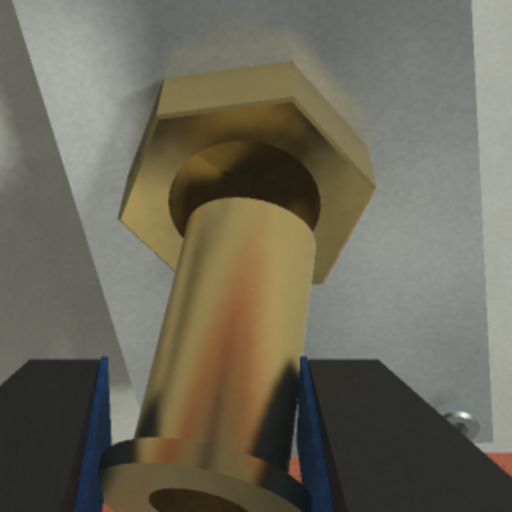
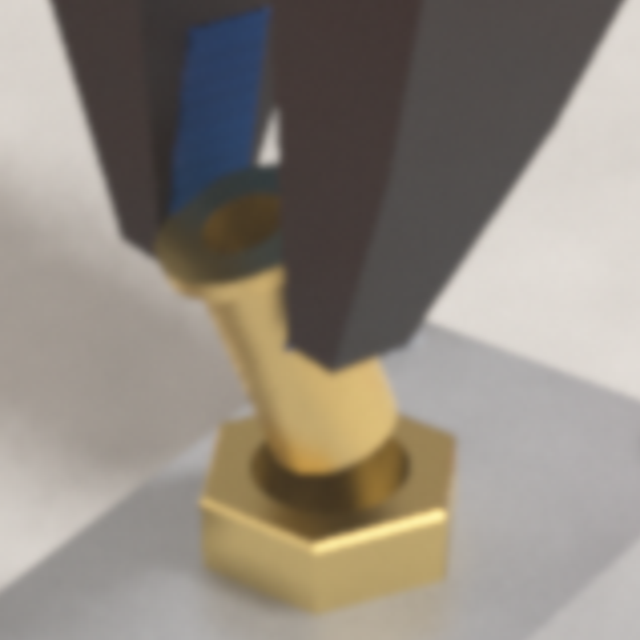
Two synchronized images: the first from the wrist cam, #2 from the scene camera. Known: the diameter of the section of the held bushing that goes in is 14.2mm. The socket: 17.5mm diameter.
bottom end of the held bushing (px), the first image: [250, 238]
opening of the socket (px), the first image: [244, 205]
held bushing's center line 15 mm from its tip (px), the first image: [226, 367]
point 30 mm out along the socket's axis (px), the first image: [237, 421]
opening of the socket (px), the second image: [330, 466]
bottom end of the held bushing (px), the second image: [333, 426]
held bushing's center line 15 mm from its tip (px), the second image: [287, 320]
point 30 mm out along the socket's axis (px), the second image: [326, 222]
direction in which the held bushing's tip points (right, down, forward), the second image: [0.33, 0.65, 0.68]
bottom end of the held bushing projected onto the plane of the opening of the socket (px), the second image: [334, 469]
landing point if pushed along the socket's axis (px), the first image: [251, 206]
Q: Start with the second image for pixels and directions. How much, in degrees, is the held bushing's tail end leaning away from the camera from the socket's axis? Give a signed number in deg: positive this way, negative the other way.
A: -6
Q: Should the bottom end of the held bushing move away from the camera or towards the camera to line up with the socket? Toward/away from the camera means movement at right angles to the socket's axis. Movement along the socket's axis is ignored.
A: away
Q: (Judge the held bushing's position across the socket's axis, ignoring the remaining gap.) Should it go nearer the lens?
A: No
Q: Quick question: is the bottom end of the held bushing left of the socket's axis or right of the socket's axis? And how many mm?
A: 0.5 mm right
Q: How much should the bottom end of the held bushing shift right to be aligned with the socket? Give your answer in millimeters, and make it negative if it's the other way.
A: -0.5
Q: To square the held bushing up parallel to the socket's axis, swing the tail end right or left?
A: right
